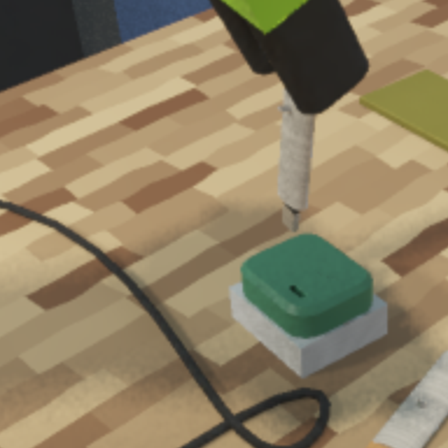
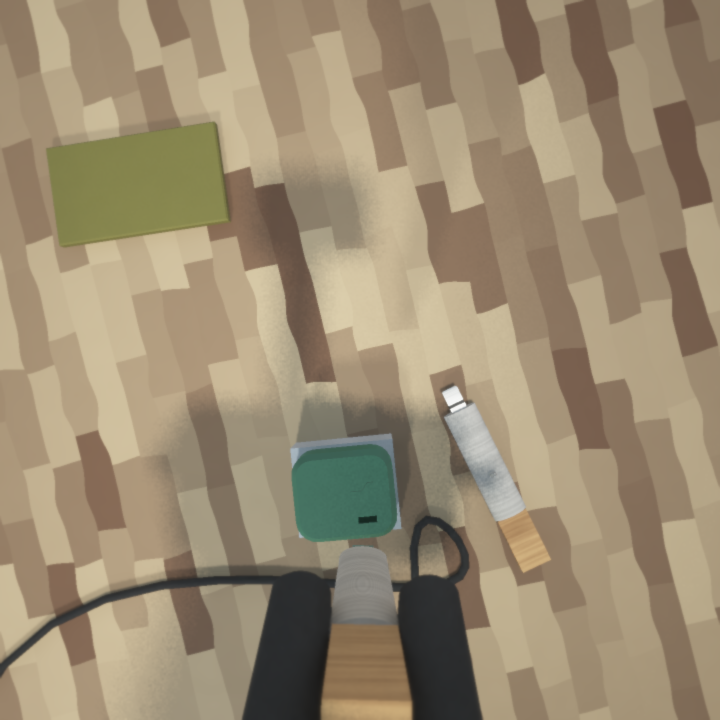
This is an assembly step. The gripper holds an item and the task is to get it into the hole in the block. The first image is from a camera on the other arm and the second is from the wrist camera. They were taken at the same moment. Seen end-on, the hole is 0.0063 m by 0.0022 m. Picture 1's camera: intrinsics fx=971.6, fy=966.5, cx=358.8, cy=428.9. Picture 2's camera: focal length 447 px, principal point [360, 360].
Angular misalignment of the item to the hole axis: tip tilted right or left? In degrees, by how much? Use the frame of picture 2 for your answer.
Left, 1°
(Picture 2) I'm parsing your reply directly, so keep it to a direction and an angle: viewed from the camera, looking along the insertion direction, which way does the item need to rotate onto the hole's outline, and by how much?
counterclockwise 7°
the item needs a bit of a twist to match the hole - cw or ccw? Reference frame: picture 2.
ccw
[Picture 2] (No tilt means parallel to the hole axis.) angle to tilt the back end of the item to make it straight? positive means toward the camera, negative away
-7°
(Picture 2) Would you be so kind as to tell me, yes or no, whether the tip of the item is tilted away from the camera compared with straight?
Yes
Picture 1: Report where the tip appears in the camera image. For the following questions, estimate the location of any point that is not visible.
[290, 226]
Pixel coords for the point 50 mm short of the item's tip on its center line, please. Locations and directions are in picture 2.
[364, 629]
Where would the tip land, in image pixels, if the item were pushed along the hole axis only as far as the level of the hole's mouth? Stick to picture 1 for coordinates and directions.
[294, 290]
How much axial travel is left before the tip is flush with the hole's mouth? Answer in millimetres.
22 mm
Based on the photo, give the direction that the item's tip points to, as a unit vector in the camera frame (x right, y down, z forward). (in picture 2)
[0.00, 0.13, 0.99]
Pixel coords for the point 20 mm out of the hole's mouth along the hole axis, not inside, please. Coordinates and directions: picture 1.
[294, 233]
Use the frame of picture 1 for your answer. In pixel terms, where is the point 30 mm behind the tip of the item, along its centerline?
[298, 125]
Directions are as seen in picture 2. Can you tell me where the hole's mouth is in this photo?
[367, 519]
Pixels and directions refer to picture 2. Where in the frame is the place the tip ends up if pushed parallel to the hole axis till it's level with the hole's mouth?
[364, 521]
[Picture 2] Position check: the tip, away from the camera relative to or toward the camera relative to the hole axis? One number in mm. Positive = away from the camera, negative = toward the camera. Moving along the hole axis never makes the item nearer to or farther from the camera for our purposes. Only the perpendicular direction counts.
1
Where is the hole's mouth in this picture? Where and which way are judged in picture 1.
[297, 291]
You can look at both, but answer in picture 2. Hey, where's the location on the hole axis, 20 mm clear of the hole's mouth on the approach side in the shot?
[366, 544]
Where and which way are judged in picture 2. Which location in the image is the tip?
[362, 548]
